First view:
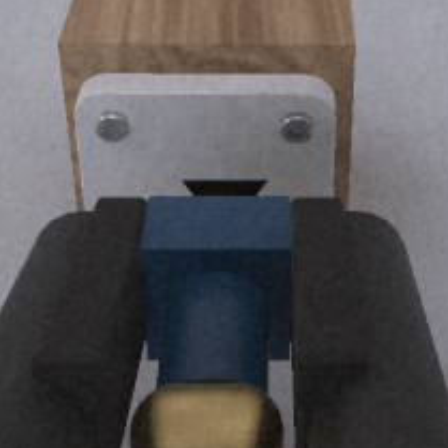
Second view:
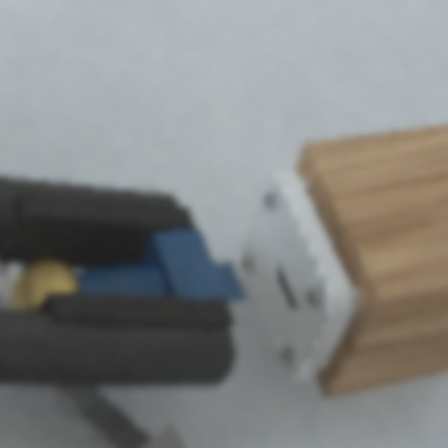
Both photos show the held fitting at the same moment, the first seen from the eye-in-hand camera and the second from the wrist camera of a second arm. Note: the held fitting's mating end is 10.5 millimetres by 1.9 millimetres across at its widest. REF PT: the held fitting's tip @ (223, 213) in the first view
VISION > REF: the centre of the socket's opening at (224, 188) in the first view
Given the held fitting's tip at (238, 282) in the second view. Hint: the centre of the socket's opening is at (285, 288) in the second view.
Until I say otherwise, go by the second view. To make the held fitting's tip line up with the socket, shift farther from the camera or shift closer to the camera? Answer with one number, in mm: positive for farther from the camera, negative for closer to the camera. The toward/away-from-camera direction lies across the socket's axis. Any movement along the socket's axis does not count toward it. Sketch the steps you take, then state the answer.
The second view: tip at (238, 282), socket at (285, 288)
The first view: tip at (223, 213), socket at (224, 188)
Let g be the gap along the axis, d the offset away from the second view's camera, and s the offset downward in the second view
s ≈ -2.8 mm
In the second view it looks 9.7 mm out along the axis: 0.92 g + 0.4 d = 9.7
In the first view it looks 0.1 mm across the axis (right is positive): -0.47 d + 0.88 s = 0.1
Solving: g = 12.9 mm, d = -5.5 mm
=> 5.5
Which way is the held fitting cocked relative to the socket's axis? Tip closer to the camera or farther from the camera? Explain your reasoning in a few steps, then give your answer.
If it were straight, the held fitting would be seen about 69° from end-on
It's seen about 65° from end-on
Its rear end leans 69 - 65 = 4° closer to the camera, so its tip points farther from the camera
=> farther
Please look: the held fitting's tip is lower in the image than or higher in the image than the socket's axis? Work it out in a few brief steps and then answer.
Tip at (238, 282), socket at (285, 288)
Gap along the axis ≈ 12.9 mm
Pushed straight in, it lands at (294, 273)
Its miss has a component of 12.9 px up in the image
Scale that way ≈ 4.61 px/mm
Offset = 12.9 / 4.61 = 2.8 mm
=> higher
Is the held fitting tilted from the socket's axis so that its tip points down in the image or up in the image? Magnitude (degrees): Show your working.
Tip at (238, 282)
30 mm back along its center line: (103, 298)
If it were straight, that would be at (100, 303)
The difference has a component of 4.4 px up in the image
At about 4.93 px/mm, that's 4.4 / 4.93 = 0.9 mm
Its rear end leans asin(0.9 / 30) = 2° that way, so its tip points down in the image
=> down, 2°
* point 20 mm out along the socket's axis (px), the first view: (217, 284)
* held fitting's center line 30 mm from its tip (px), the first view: (213, 375)
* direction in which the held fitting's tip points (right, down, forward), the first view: [0.00, -0.46, 0.89]
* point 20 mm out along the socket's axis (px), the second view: (200, 302)
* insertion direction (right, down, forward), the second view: [0.97, -0.07, 0.23]
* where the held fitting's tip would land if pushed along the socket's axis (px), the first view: (227, 155)
